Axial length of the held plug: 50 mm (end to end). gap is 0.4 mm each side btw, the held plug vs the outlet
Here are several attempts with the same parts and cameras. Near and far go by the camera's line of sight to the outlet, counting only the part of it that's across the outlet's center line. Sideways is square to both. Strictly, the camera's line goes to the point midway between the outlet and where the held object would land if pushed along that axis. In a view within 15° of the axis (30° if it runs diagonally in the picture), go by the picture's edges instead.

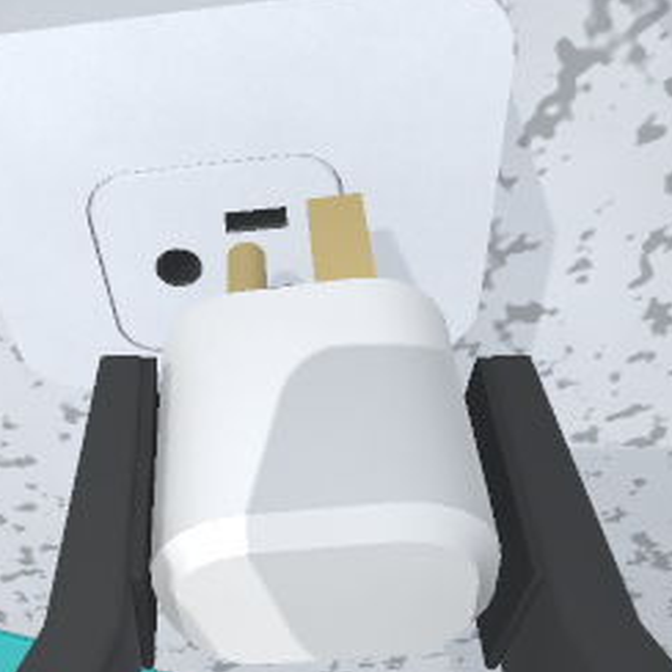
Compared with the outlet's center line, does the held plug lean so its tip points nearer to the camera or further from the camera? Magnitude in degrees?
Further, 0.1°

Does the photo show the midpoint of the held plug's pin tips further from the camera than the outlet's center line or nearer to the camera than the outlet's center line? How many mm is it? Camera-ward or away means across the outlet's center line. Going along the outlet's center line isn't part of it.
Nearer, 7.7 mm
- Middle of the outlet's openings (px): x=222, y=263
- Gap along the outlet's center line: 8.0 mm

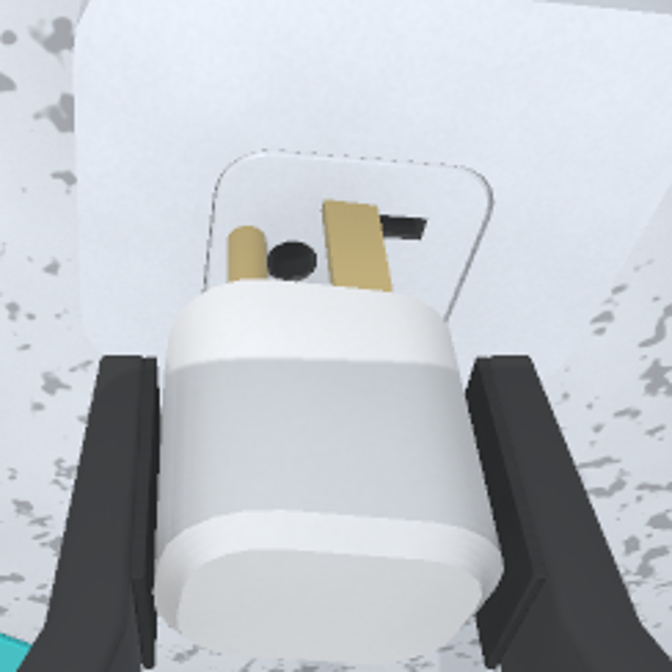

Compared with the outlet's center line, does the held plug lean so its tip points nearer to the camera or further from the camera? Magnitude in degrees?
0.0°

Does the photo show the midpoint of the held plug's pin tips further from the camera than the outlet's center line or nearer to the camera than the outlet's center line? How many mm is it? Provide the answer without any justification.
Nearer, 4.3 mm
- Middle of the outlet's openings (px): x=338, y=265
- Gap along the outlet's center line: 0.1 mm

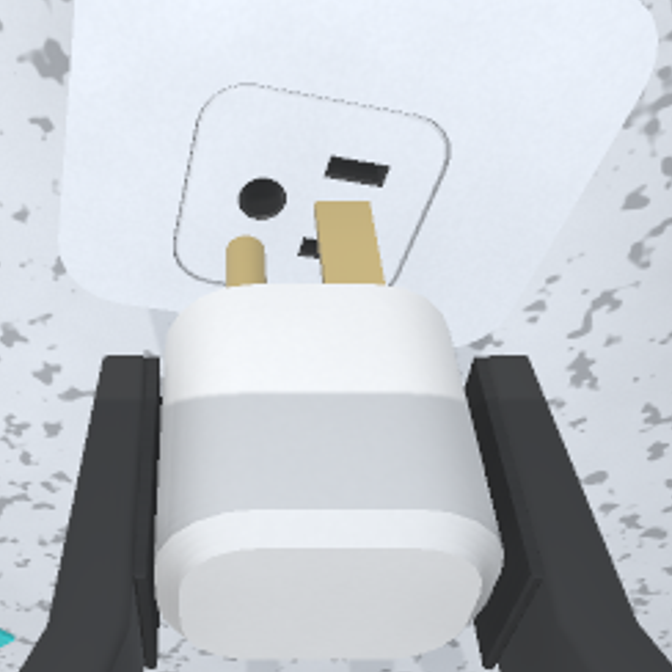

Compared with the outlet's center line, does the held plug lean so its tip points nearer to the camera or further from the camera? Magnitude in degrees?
0.0°

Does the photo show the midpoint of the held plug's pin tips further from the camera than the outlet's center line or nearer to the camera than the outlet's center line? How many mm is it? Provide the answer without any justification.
Nearer, 3.2 mm
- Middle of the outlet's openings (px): x=305, y=206
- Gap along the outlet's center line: 12.9 mm

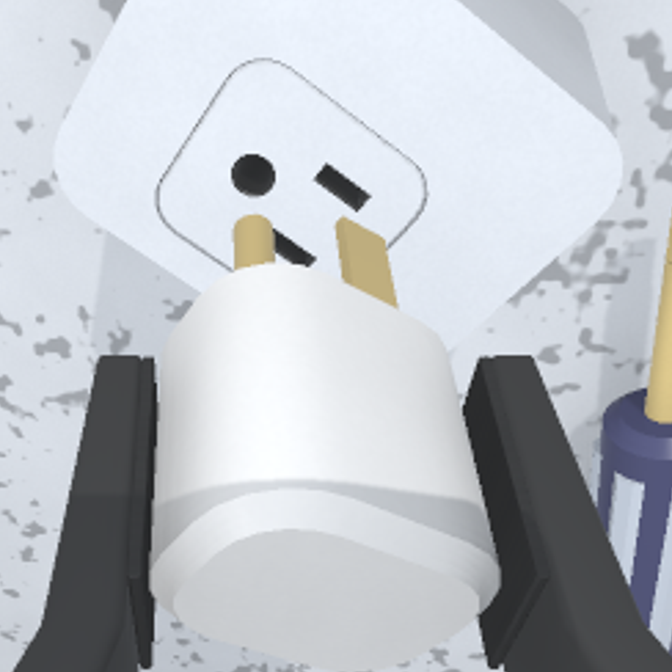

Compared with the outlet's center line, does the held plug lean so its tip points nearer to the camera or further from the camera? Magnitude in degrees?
Nearer, 4.9°

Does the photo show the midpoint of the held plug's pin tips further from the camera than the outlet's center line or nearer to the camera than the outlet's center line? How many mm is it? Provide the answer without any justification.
Nearer, 5.5 mm
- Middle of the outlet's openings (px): x=286, y=199
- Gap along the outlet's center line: 21.9 mm

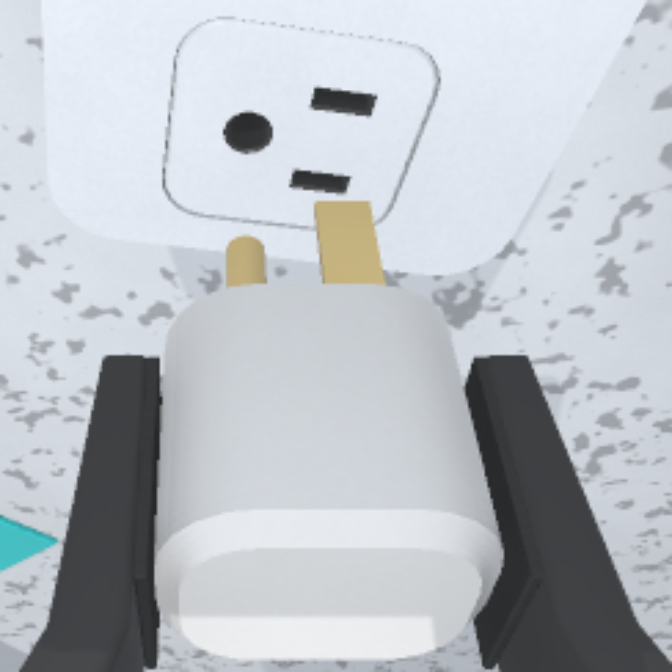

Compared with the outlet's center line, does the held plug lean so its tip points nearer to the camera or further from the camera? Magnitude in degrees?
Further, 7.3°

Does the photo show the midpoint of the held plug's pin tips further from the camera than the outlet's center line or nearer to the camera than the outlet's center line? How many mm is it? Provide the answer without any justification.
Further, 1.8 mm
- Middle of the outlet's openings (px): x=292, y=139
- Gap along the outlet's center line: 18.1 mm

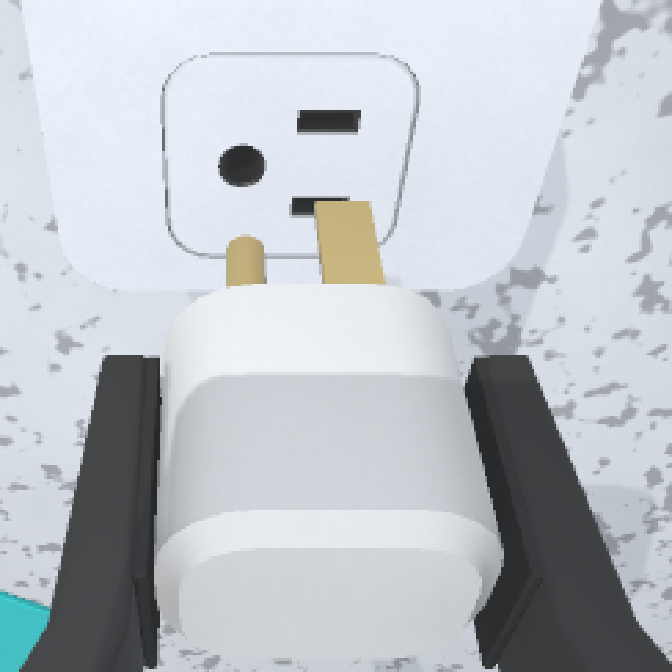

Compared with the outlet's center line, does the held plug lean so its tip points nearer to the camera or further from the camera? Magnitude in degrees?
0.0°

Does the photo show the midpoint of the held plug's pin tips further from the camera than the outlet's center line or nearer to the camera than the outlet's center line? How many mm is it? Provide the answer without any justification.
0.0 mm
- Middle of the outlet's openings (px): x=285, y=166
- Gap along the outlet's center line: 17.8 mm

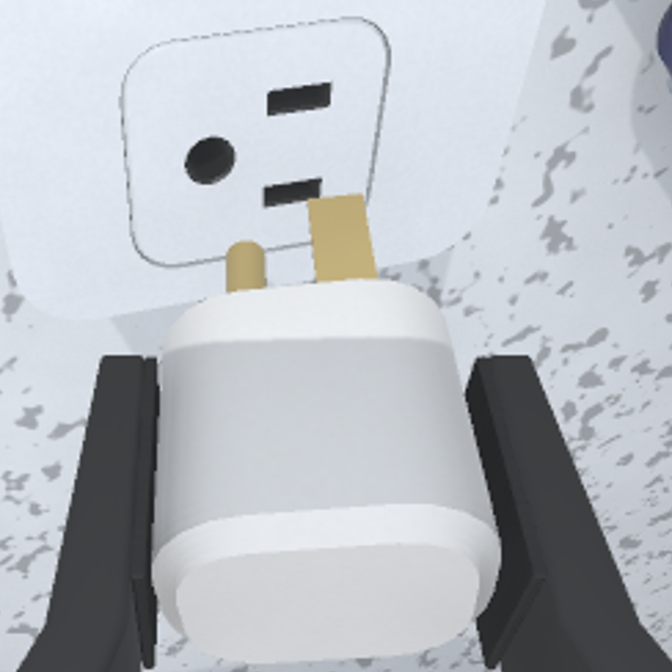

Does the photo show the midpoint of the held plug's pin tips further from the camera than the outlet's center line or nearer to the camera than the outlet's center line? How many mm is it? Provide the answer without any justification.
Further, 6.5 mm
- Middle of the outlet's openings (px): x=256, y=154
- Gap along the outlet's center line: 11.1 mm

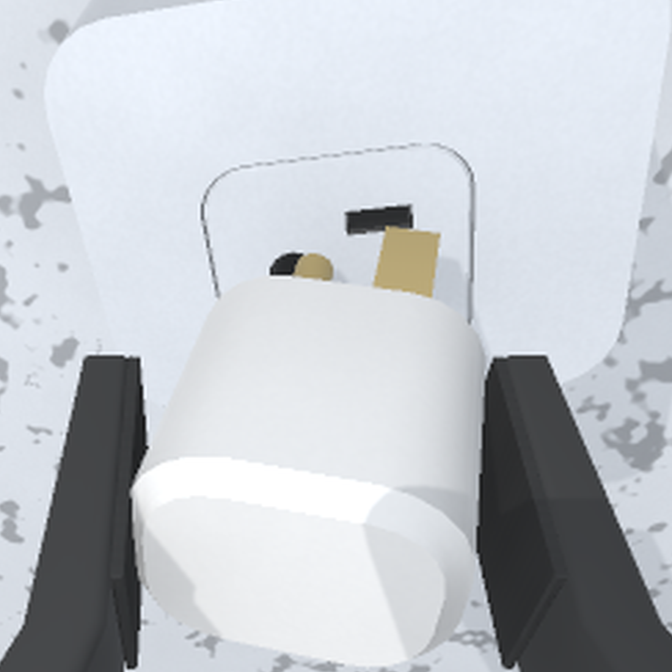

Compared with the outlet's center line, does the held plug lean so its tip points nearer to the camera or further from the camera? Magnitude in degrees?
Nearer, 0.3°

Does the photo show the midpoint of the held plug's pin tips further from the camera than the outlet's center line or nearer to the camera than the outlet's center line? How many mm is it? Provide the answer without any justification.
Nearer, 0.9 mm
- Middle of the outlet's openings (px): x=340, y=270
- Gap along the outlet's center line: 2.9 mm
